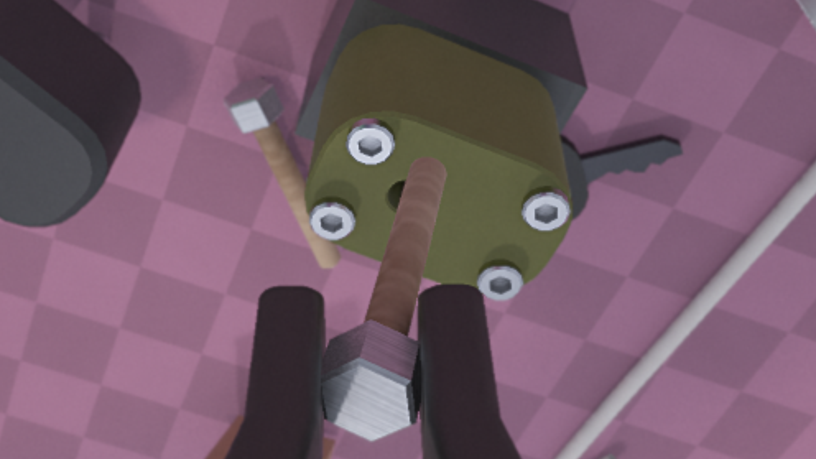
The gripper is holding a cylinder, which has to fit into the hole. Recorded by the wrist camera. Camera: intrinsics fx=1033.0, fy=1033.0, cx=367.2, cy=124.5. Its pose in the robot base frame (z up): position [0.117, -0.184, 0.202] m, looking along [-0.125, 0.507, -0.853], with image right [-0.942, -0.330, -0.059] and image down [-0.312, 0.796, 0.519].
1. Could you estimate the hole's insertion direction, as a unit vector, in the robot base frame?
[0.00, 0.00, -1.00]
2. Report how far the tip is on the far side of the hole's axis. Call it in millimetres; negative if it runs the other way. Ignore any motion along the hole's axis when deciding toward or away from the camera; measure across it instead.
-9
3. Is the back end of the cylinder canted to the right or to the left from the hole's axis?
left
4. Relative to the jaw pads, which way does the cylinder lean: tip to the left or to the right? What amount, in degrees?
right, 11°
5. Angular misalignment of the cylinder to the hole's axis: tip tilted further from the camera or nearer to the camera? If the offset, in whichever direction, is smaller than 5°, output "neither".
neither
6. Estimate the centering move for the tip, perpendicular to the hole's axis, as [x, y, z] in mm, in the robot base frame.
[-0.1, 9.0, 0.0]
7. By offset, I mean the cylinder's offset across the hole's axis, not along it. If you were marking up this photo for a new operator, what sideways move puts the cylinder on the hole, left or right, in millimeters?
Left, 3 mm
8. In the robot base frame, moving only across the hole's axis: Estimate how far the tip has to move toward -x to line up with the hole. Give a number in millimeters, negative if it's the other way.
0
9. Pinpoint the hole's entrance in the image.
[406, 197]
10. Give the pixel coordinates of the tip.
[428, 170]
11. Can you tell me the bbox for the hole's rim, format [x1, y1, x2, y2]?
[387, 181, 426, 213]
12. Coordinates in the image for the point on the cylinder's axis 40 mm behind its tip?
[373, 373]
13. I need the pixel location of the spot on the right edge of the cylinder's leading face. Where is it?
[442, 171]
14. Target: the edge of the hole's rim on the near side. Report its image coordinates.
[407, 181]
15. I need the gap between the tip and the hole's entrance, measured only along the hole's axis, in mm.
6 mm
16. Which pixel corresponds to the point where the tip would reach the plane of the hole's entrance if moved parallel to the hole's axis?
[428, 147]
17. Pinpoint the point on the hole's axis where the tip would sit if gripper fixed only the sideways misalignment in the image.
[405, 221]
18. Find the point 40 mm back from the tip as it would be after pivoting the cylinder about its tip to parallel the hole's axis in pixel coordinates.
[425, 392]
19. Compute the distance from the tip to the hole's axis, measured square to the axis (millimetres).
9 mm
